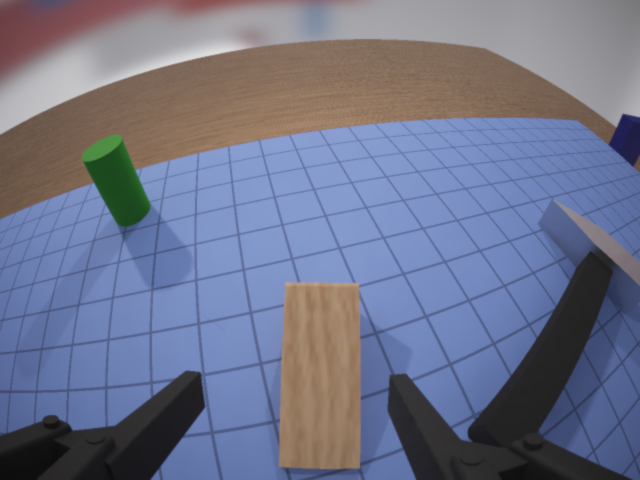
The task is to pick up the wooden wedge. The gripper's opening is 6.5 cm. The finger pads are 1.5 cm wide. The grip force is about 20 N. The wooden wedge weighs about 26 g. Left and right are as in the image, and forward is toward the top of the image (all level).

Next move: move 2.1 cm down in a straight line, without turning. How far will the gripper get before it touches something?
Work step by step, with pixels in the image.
Path of the gripper's tip: [293, 396] to [297, 407]
Height above the table: 4.1 cm to 2.0 cm
Nothing is in the way.
Answer: All the way
